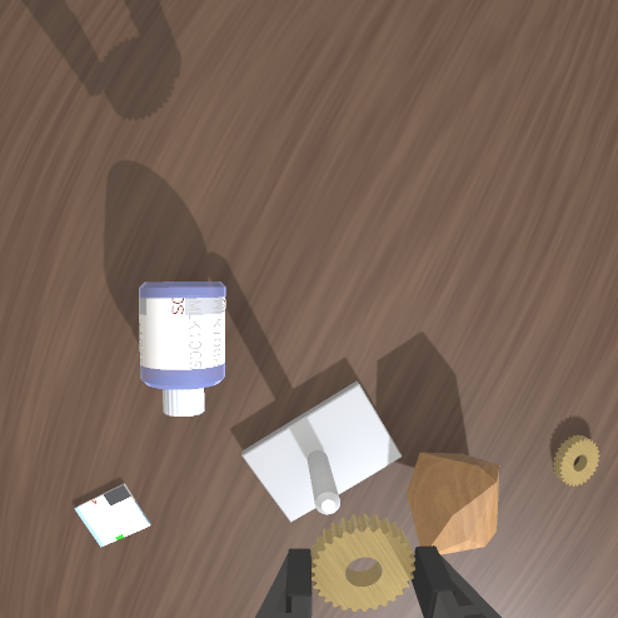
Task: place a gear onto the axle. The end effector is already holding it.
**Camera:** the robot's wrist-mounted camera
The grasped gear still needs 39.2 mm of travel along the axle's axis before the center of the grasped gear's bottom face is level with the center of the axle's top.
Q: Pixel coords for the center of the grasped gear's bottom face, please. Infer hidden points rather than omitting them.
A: (360, 557)
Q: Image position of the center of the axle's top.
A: (328, 506)
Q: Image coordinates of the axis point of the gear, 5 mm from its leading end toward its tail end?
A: (362, 567)
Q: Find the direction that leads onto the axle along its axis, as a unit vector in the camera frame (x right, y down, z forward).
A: [-0.08, -0.25, 0.97]
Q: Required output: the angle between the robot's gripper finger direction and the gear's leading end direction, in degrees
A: 0.0 degrees
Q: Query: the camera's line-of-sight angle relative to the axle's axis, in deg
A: 28.3 degrees
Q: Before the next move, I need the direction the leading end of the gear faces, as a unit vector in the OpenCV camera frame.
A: [-0.02, -0.25, 0.97]
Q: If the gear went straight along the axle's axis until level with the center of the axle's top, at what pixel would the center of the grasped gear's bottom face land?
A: (341, 493)
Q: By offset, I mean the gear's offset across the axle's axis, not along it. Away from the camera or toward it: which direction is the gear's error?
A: Toward the camera.
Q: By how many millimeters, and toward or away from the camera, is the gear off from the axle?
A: 3.4 mm toward the camera.
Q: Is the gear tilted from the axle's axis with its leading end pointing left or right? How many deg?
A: right, 3.3 degrees
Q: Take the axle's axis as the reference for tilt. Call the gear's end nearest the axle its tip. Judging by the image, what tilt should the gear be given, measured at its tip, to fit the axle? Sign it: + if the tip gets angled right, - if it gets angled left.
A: -3.3°
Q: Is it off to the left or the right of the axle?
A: right
